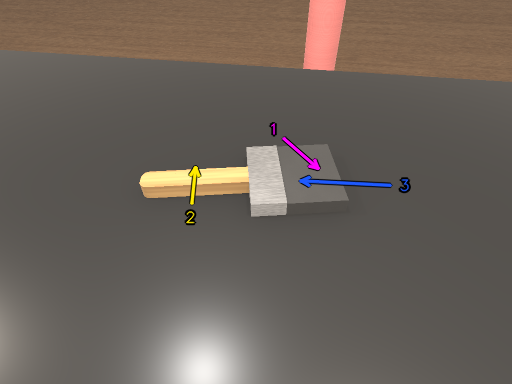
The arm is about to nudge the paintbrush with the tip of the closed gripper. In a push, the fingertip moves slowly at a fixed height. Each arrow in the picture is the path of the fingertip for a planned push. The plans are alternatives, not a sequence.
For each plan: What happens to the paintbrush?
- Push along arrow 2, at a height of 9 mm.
It slides, and turns clockwise by about 25° (seen from above).
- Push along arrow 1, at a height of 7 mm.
It slides, and turns clockwise by about 25° (seen from above).
